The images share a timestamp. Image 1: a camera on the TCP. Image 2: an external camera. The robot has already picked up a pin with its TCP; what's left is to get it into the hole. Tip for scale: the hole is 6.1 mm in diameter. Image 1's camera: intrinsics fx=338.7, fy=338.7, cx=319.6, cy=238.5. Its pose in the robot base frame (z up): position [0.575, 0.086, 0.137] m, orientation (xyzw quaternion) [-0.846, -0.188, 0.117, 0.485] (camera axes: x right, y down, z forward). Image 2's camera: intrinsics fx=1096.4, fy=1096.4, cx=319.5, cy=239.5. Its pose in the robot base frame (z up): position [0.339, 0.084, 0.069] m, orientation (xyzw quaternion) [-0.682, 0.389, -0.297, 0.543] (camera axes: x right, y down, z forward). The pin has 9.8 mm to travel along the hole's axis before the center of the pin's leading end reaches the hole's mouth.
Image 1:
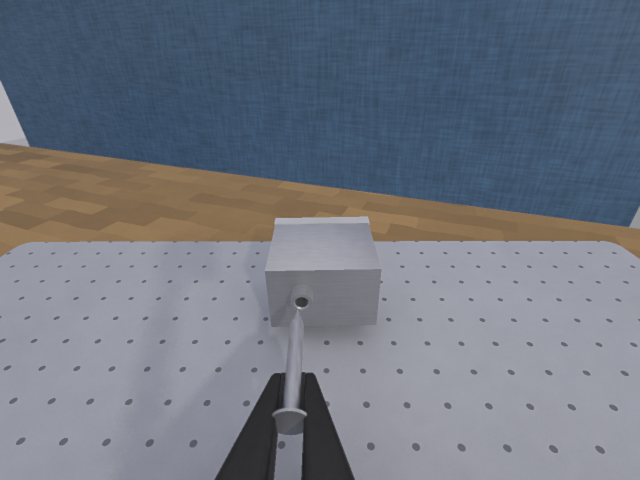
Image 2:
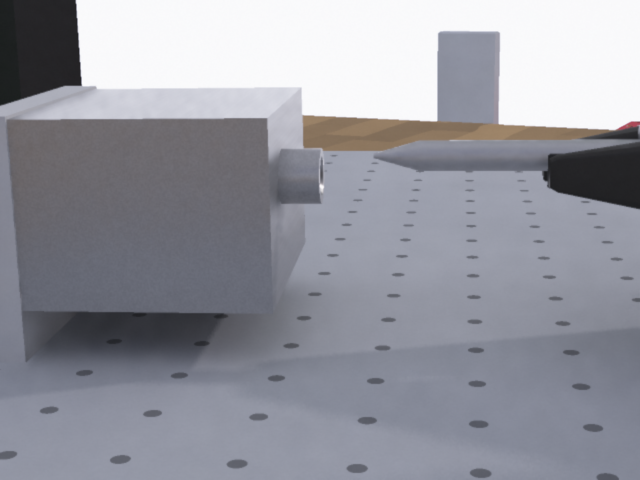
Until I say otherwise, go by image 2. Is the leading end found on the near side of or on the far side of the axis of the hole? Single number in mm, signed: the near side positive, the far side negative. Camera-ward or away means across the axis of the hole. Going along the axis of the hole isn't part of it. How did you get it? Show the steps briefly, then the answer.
Image 2: leading end at (373, 155), hole at (321, 176)
Image 1: leading end at (297, 311), hole at (301, 303)
Let g be the gap along the axis, d the offset away from image 2's camera, and s the offset downward in image 2
s ≈ -3.8 mm
In image 2 it looks 9.6 mm out along the axis: 1.0 g + 0.09 d = 9.6
In image 1 it looks -1.4 mm across the axis (right is positive): 1.0 d - 0.08 s = -1.4
Solving: g = 9.8 mm, d = -1.7 mm
Final answer: 1.7
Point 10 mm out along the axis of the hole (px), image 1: (300, 318)
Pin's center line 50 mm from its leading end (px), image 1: (290, 423)
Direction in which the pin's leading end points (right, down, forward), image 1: [-0.01, -0.50, 0.87]
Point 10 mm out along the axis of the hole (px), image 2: (374, 176)
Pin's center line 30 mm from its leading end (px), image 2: (536, 155)
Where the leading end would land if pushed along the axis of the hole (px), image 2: (320, 156)
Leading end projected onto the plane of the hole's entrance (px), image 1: (298, 296)
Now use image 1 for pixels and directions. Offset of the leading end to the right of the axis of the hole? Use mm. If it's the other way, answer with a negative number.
-1.4
